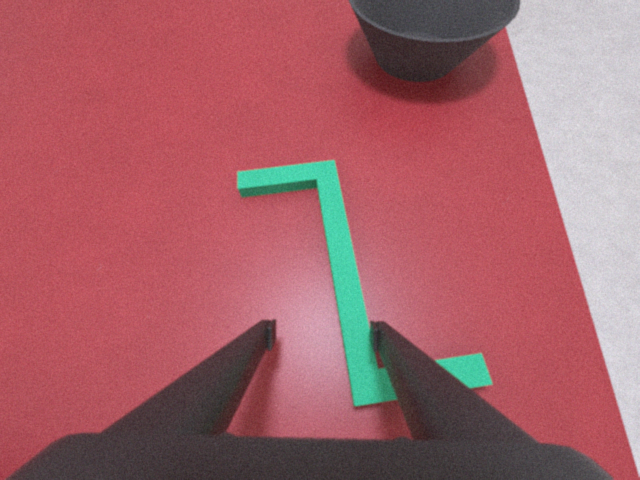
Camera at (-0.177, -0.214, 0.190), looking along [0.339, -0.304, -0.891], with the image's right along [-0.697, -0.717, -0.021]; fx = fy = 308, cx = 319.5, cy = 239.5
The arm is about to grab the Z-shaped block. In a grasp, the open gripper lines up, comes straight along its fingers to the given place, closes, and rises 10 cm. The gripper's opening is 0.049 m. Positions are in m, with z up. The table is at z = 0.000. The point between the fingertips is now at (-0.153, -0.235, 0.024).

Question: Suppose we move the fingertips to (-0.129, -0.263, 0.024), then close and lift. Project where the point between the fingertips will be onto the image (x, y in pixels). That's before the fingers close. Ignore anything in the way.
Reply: (328, 264)

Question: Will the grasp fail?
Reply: Yes

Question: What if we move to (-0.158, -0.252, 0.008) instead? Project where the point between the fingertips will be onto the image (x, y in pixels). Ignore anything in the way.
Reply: (349, 320)

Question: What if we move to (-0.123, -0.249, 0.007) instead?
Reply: (306, 283)
